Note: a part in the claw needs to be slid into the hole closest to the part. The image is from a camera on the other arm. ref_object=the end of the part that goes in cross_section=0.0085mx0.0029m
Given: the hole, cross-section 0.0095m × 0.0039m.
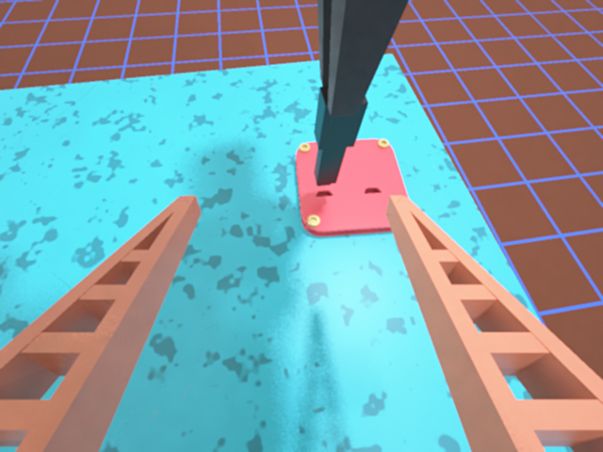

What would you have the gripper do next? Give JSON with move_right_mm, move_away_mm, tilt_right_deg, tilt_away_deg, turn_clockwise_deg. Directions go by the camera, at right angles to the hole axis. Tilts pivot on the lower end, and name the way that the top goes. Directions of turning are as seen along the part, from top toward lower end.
{"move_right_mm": 1.2, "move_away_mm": 0.9, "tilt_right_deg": -2, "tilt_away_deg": -1, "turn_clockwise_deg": 4}
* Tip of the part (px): [323, 184]
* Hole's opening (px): [324, 193]
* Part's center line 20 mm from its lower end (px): [329, 157]
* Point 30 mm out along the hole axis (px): [331, 154]
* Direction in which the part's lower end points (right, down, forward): [-0.06, 0.44, 0.89]
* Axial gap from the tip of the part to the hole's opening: 9 mm
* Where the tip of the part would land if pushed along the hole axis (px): [321, 194]
